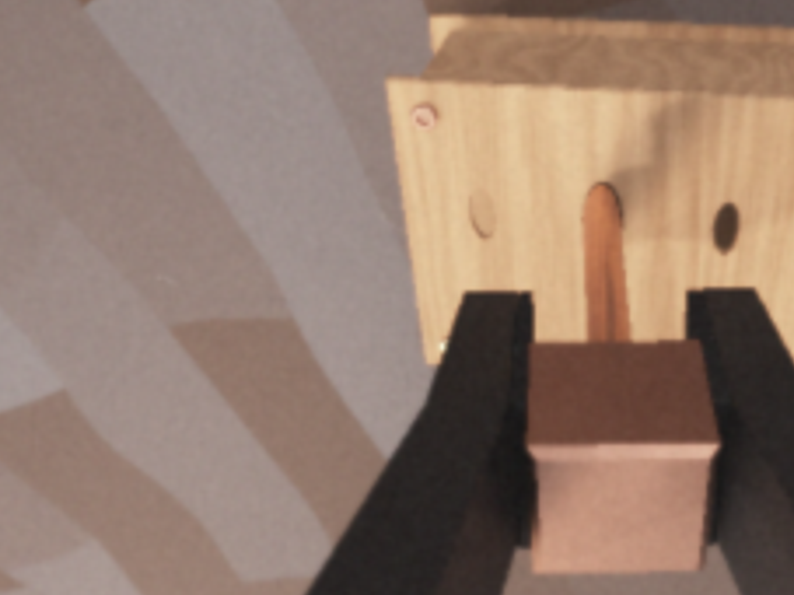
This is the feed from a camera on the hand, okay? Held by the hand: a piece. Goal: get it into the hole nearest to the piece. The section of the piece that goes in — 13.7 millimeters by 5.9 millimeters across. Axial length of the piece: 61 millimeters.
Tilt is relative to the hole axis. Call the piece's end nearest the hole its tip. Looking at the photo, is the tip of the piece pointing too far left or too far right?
It's pointing too far left.

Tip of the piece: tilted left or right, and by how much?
Left by 8°

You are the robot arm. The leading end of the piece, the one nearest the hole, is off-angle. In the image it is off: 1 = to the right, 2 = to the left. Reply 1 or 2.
2

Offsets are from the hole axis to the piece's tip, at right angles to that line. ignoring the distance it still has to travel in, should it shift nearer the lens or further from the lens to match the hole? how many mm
further from the lens, 1 mm

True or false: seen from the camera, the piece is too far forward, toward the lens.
True

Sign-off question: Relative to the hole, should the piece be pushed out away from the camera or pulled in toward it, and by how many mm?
Out away from the camera, 1 mm

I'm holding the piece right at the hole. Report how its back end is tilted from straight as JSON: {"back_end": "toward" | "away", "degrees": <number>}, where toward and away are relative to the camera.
{"back_end": "toward", "degrees": 3}
